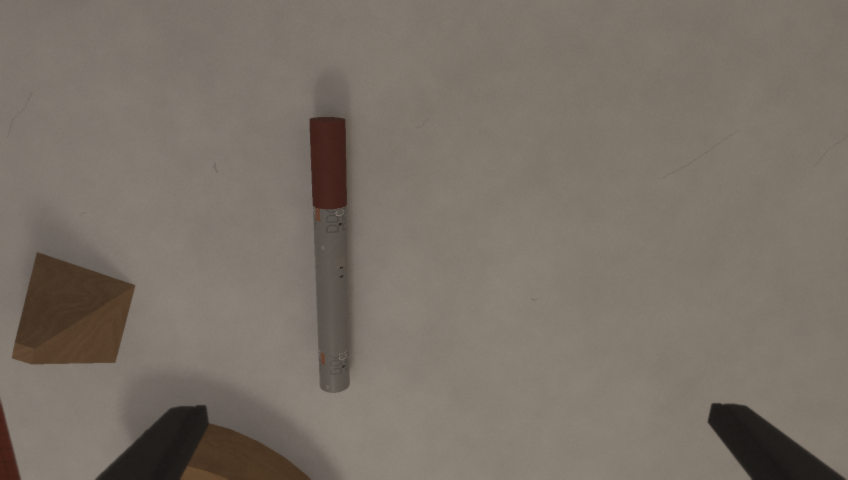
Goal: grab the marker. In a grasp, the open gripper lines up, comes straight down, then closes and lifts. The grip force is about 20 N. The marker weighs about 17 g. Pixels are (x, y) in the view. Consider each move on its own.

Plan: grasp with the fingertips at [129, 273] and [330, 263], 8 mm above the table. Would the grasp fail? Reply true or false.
true

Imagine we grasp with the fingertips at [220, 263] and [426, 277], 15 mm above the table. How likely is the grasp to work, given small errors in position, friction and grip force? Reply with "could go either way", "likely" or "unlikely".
unlikely

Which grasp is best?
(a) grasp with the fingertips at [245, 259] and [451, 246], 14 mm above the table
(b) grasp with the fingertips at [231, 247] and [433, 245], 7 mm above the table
(b)

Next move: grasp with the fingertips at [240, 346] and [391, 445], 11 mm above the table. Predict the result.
The fingers miss it, and close on air.

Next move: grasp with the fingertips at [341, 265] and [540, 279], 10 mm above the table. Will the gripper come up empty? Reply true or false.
true

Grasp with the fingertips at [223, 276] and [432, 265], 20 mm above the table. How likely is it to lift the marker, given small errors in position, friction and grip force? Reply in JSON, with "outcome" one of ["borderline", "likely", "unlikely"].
{"outcome": "unlikely"}

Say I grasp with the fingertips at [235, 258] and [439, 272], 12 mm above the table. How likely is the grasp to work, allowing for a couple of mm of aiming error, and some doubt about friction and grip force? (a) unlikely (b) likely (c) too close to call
c
